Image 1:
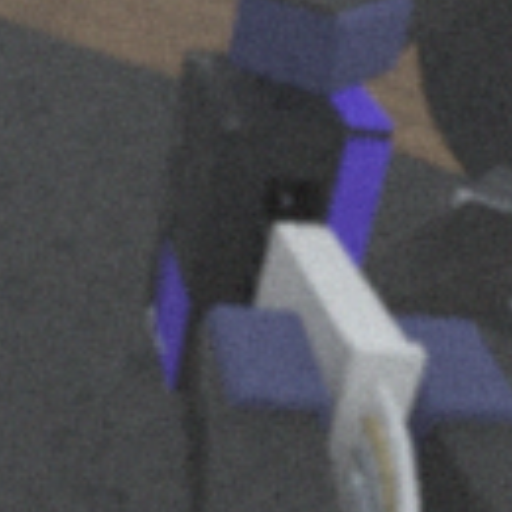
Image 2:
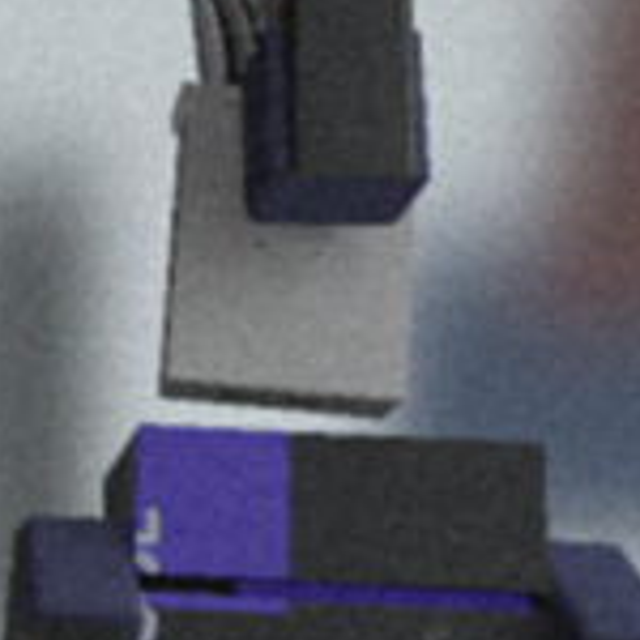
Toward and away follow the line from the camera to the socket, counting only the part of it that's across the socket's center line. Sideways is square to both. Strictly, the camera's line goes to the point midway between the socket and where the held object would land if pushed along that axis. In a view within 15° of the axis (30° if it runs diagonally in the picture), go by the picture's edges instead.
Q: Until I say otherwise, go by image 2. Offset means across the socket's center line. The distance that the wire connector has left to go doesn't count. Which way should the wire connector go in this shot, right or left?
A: It should go right.
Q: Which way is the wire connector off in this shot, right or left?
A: It's off to the left.
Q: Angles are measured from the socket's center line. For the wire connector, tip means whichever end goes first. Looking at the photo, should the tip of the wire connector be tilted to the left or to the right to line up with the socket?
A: To the right.
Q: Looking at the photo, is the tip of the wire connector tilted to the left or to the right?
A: To the left.
